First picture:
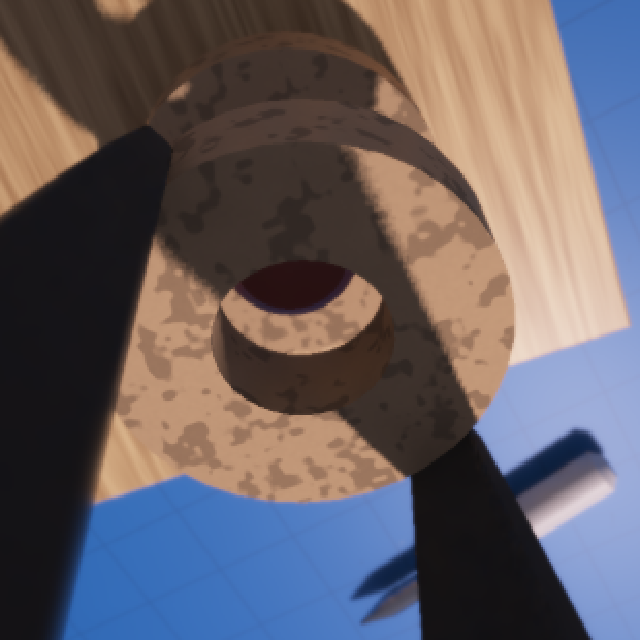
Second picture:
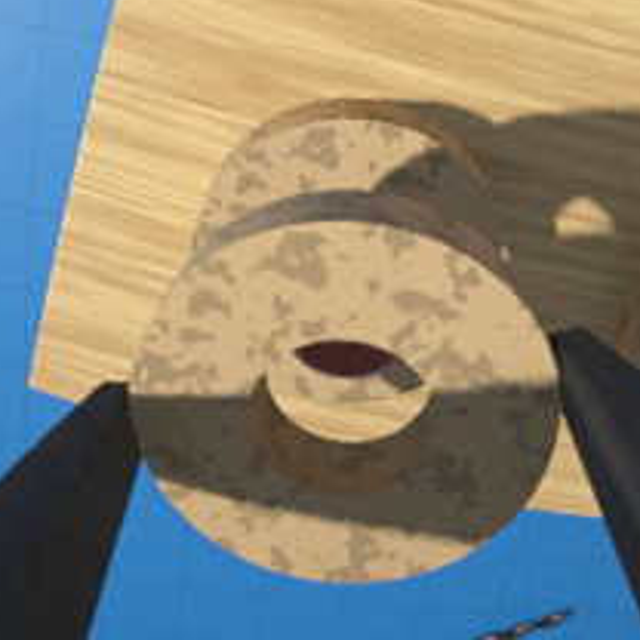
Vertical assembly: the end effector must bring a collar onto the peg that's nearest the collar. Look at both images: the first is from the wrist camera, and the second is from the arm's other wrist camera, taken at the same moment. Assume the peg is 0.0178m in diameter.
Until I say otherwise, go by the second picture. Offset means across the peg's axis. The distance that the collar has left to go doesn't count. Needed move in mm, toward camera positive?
1.1 mm
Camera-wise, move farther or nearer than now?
Nearer
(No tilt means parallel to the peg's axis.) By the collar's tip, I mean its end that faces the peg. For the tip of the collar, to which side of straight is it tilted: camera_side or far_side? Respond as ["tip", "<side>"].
["tip", "far_side"]
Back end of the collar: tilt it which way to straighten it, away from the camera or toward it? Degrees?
Away from the camera, 4°
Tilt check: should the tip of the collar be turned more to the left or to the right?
left
